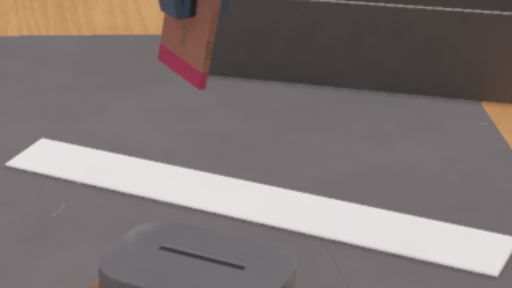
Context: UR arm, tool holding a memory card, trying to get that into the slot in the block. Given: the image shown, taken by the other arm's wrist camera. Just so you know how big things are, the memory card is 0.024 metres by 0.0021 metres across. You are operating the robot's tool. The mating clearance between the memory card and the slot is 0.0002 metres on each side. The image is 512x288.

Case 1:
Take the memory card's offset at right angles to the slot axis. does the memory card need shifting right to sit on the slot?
yes
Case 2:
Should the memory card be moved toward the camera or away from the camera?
toward the camera
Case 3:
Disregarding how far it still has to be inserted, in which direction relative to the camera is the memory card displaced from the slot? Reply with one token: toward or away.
away
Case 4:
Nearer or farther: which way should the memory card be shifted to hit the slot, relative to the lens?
Nearer
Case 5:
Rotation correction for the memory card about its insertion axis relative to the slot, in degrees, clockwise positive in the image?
-37
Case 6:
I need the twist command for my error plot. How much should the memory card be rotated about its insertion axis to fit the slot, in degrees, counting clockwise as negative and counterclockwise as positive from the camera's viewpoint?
37°
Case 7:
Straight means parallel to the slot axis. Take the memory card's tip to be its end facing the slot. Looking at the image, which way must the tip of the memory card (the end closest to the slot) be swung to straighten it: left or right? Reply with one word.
right
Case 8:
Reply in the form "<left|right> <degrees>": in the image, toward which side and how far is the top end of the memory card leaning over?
right 6
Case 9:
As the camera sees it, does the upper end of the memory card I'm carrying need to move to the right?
No
